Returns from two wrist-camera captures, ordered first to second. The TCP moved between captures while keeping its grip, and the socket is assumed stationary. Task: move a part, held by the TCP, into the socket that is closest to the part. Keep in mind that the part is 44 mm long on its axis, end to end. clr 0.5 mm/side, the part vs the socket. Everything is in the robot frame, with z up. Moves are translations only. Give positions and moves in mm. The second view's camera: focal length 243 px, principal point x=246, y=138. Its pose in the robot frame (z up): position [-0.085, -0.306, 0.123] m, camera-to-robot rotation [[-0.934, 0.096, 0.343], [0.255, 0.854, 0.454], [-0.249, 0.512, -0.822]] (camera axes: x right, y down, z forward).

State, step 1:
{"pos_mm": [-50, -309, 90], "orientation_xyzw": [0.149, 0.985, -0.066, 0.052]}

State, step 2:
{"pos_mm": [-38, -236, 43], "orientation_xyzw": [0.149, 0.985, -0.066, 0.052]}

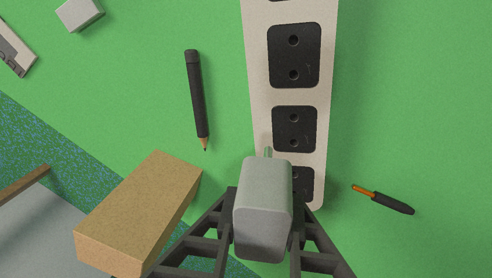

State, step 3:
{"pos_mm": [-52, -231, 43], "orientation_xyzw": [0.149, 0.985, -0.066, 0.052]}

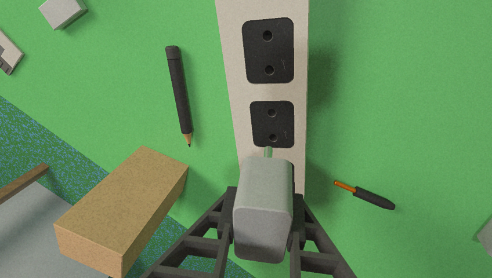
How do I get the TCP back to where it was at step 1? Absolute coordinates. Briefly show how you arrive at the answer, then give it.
Now at [-52, -231, 43]
Move by [2, -78, 47]
x: -52 + 2 = -50
y: -231 - 78 = -309
z: 43 + 47 = 90
So: [-50, -309, 90]
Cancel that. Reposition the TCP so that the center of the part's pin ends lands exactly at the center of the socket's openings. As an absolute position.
[-49, -233, 4]
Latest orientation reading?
[0.149, 0.985, -0.066, 0.052]
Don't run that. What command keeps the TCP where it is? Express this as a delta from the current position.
[0, 0, 0]
